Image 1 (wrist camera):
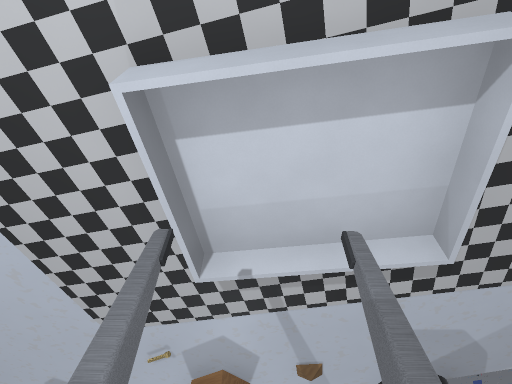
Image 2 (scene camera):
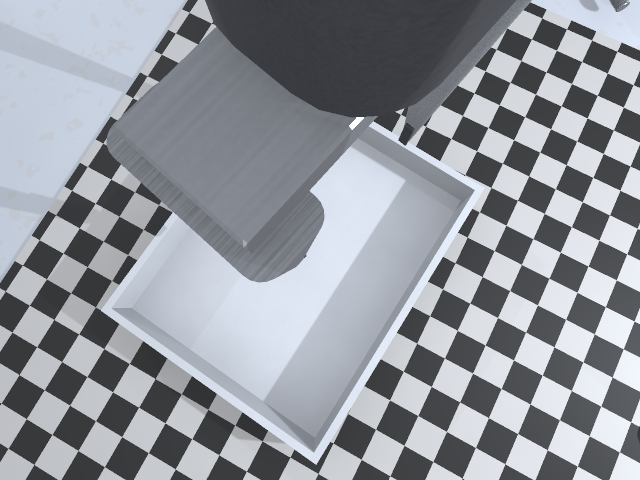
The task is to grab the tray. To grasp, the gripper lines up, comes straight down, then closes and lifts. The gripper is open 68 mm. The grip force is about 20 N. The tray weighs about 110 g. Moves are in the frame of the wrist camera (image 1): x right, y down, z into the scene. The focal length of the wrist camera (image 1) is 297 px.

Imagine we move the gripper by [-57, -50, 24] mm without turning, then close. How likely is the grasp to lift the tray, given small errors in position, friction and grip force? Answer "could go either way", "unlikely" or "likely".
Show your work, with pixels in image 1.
Open fingertips: [70, 123] and [210, 124]
Their height above the table: 15 mm
Way in: clear.
The fingers overlap it by 10 mm from their tips.
Width at the pads: 4 mm
Once gripped, the pads press on it about 5° from head-on.
Weight: about 110 g
Center of mass: [313, 173], 95 mm horizontally from the middle of where it's gripped
The pads can hold that.
Answer: likely

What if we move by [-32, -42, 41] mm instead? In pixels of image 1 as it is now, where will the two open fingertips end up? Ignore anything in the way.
[135, 144] and [260, 146]

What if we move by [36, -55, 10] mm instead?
[261, 103] and [417, 104]

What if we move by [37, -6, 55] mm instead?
[262, 209] and [377, 211]

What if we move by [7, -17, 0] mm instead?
[189, 191] and [357, 193]
